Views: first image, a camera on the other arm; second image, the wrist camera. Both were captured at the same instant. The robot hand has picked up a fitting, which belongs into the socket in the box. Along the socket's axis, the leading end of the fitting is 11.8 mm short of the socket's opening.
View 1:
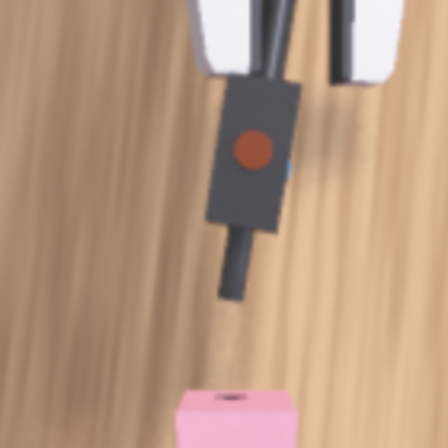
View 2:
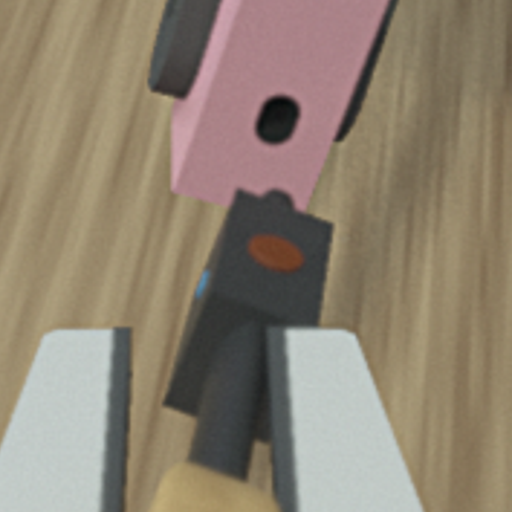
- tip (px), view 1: (230, 300)
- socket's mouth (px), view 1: (230, 397)
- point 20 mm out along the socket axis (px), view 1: (230, 233)
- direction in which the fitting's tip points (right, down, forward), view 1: [-0.16, 0.98, 0.13]
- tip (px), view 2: (273, 211)
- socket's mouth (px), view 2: (277, 120)
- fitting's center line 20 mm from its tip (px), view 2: (248, 324)
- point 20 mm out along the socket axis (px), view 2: (290, 226)
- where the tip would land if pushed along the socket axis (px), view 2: (267, 149)
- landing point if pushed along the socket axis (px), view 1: (230, 394)
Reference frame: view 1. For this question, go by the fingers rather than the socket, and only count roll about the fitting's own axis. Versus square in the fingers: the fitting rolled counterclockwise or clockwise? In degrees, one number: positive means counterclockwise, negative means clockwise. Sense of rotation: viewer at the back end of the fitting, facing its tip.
-19
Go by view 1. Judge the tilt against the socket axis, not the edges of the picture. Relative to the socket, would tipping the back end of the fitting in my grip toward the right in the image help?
No
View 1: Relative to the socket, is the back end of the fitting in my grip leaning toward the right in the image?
Yes
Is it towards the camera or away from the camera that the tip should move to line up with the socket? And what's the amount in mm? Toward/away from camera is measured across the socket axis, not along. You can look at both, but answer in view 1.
3 mm towards
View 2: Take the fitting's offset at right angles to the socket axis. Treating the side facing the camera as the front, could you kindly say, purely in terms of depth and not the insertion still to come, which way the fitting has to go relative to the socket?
Toward the front
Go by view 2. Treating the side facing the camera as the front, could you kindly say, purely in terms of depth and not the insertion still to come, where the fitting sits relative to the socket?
Behind it
